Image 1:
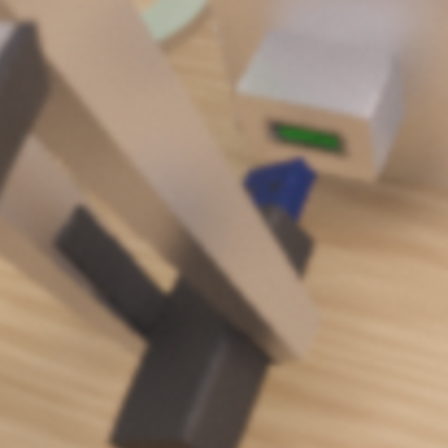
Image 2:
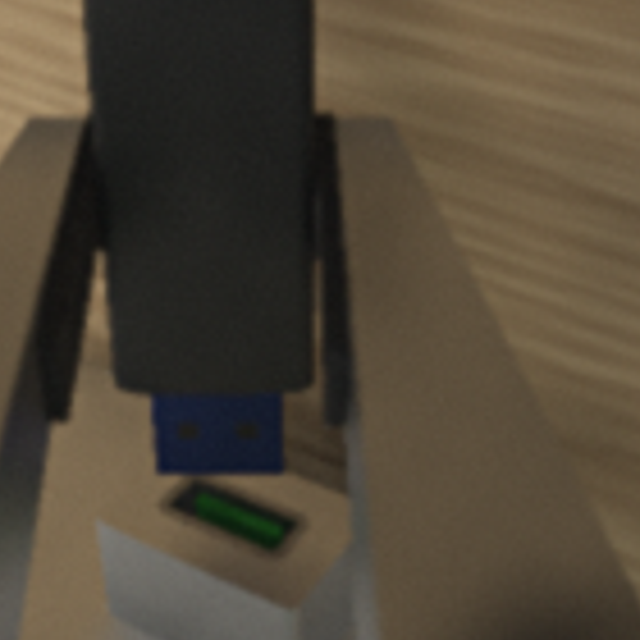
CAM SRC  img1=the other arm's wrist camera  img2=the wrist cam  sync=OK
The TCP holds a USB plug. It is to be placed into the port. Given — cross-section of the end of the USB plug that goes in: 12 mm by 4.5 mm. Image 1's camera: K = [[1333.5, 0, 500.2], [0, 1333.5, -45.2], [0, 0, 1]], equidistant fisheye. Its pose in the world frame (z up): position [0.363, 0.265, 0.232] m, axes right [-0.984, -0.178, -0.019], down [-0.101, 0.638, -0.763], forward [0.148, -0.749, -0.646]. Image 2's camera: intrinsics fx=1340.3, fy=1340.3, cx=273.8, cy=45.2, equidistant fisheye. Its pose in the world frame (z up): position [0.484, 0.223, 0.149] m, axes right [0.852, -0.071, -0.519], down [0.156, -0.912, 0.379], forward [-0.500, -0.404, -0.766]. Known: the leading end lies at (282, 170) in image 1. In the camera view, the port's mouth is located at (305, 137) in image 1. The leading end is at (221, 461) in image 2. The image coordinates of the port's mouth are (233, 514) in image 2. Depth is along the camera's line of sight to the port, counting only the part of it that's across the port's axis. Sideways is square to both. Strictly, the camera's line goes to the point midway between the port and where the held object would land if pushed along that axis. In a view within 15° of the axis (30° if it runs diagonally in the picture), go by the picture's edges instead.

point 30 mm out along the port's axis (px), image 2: (225, 274)

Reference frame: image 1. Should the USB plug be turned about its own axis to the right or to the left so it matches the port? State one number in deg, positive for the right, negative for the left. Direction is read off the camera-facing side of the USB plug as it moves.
+31

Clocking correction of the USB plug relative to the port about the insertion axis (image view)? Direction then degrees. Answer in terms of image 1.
CW 31 deg
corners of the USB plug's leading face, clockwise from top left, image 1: (247, 168), (301, 154), (319, 172), (264, 185)

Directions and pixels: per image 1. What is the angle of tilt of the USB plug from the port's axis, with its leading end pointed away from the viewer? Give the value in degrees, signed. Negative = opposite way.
-1
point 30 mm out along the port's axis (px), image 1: (237, 280)
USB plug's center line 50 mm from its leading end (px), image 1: (171, 444)

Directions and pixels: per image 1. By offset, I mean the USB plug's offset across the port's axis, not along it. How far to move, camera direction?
2 mm away from the camera.

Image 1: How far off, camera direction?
2 mm too close to the camera.
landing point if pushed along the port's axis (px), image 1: (303, 128)
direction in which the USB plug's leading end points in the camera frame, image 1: [0.22, -0.67, 0.71]
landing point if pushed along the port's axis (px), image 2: (223, 527)

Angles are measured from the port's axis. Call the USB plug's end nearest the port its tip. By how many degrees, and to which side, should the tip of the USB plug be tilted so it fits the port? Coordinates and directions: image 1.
3° to the right

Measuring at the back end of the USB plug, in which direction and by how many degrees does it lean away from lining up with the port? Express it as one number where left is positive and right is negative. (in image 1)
-3°
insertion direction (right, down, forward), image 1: [0.25, -0.63, 0.74]
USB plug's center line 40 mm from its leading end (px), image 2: (204, 76)
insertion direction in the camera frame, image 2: [0.01, 0.90, 0.44]
